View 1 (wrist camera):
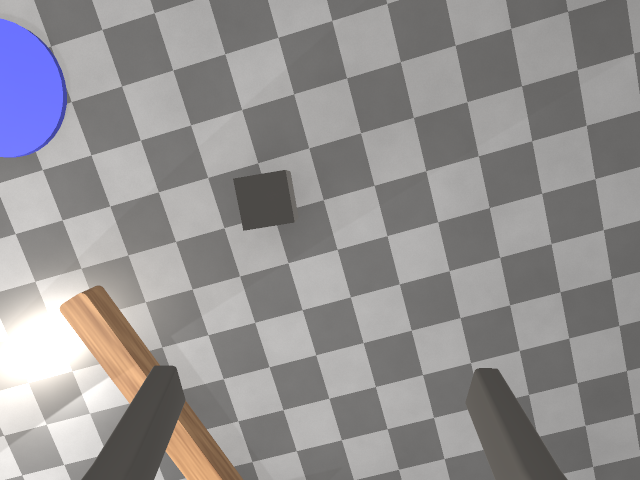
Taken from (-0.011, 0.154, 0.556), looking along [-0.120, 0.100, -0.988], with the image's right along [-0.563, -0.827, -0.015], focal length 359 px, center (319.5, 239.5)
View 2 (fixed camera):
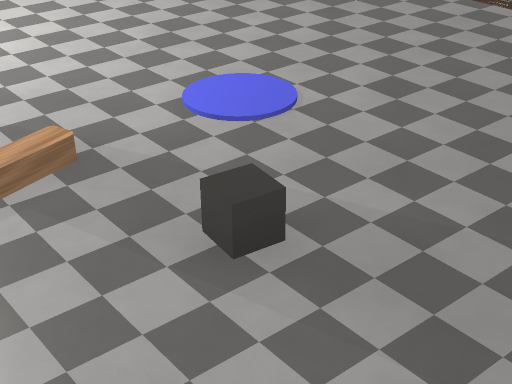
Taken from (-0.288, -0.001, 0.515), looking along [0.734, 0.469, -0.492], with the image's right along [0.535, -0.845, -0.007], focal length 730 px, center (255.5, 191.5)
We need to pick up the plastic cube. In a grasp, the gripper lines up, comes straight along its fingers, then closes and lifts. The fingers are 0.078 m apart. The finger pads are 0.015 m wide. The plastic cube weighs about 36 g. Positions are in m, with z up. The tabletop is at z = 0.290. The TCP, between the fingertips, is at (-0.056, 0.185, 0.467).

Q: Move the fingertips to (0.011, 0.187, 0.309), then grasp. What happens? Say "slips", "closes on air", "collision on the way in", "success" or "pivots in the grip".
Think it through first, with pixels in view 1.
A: Open fingertips: (210, 183) and (324, 183)
Their height above the table: 0.019 m
Way in: clear.
The fingers overlap it by 0.019 m from their tips.
Width at the pads: 0.036 m
Once gripped, the pads press on it about 5° from head-on.
Weight: about 36 g
Center of mass: (268, 199)
The pads can hold that.
Answer: success

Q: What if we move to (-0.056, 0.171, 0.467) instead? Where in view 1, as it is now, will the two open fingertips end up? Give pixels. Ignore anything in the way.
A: (222, 357) and (515, 360)

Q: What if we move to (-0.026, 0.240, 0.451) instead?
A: (6, 373) and (248, 375)

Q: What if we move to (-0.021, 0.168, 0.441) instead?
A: (186, 231) and (427, 232)
